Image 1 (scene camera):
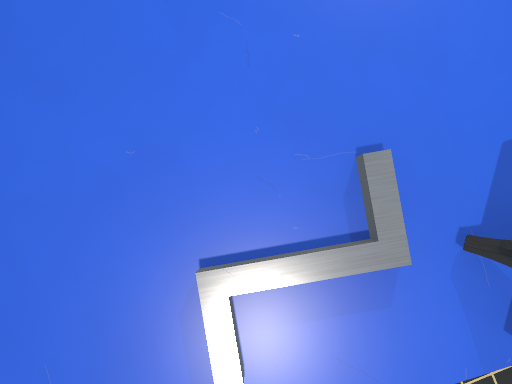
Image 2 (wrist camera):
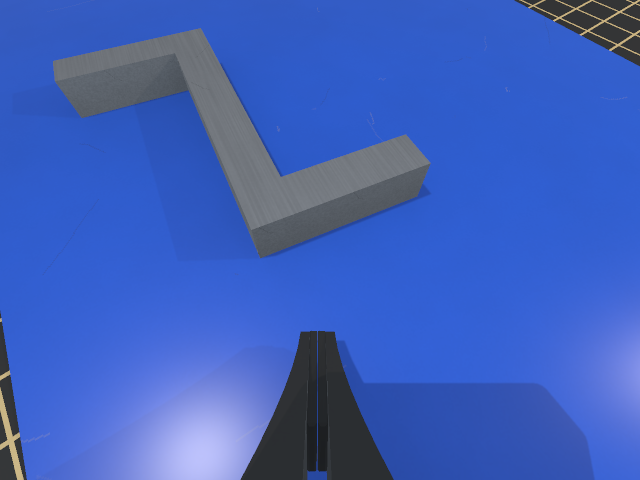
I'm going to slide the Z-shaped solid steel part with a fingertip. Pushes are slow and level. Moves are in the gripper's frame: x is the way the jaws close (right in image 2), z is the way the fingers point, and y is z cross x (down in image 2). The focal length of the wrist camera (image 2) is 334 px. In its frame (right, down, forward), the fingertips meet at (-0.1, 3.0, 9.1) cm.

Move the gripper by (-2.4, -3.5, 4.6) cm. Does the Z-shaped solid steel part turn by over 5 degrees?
No.

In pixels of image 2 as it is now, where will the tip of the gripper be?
(251, 185)

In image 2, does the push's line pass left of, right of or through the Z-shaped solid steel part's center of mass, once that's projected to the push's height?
Through it
